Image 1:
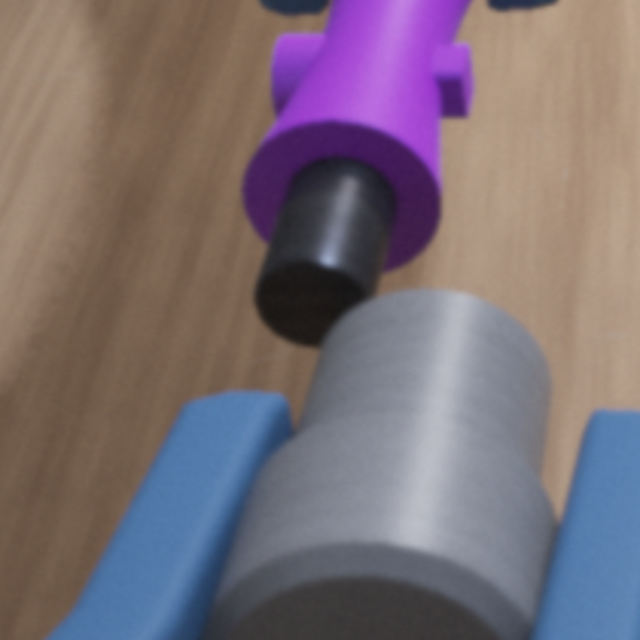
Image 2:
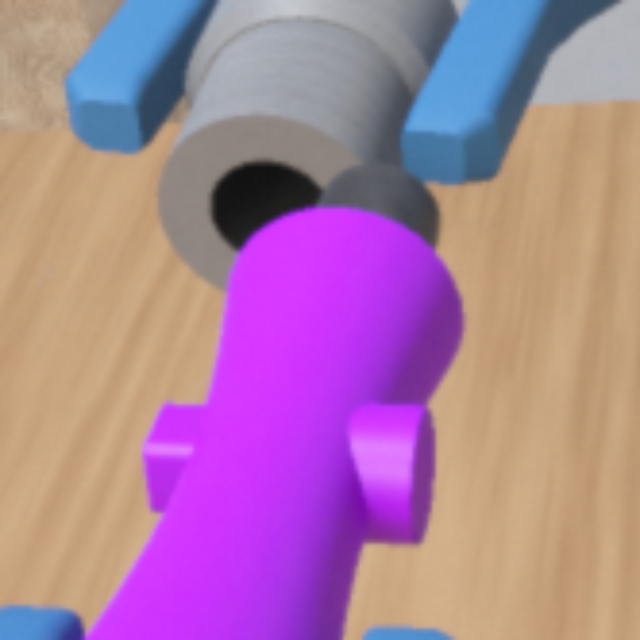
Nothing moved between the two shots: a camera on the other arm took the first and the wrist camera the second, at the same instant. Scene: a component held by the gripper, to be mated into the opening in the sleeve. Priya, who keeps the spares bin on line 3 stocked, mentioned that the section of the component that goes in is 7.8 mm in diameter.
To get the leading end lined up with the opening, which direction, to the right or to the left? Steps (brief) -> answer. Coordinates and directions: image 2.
Leading end at [381, 214], opening at [271, 213]
Gap along the axis ≈ 4.3 mm
Pushed straight in, it lands at [393, 176]
Its miss has a component of 102.6 px to the right
Scale that way ≈ 15.62 px/mm
Offset = 102.6 / 15.62 = 6.6 mm
Answer: left

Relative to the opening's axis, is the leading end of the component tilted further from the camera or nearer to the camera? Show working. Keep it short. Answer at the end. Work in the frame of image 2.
Leading end at [381, 214]
30 mm back along its center line: [269, 519]
If it were straight, that would be at [273, 547]
The difference has a component of 24.2 px nearer to the camera
At about 14.62 px/mm, that's 24.2 / 14.62 = 1.7 mm
Its rear end leans asin(1.7 / 30) = 3° that way, so its leading end points further from the camera
Answer: further

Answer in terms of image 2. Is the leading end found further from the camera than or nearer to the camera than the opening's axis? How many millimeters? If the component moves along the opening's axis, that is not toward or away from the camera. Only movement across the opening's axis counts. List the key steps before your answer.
Image 2: leading end at [381, 214], opening at [271, 213]
Image 1: leading end at [312, 305], opening at [434, 384]
Let g be the gap along the axis, d the offset away from image 2's camera, and s the offset to the right in image 2
s ≈ 6.6 mm
In image 2 it looks -2.3 mm out along the axis: 0.6 g + 0.8 d - 0.03 s = -2.3
In image 1 it looks 3.5 mm out along the axis: 0.65 g - 0.62 d - 0.44 s = 3.5
Solving: g = 4.3 mm, d = -5.8 mm
Answer: nearer, 5.8 mm

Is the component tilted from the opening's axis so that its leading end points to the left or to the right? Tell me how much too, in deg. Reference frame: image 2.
right, 1°

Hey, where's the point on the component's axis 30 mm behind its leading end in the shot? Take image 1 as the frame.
[385, 50]

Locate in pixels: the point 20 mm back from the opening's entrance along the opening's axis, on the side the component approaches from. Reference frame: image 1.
[472, 204]

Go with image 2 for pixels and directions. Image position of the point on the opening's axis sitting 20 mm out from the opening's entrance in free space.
[193, 410]

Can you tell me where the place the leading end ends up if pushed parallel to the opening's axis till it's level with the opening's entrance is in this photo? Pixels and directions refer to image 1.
[298, 347]
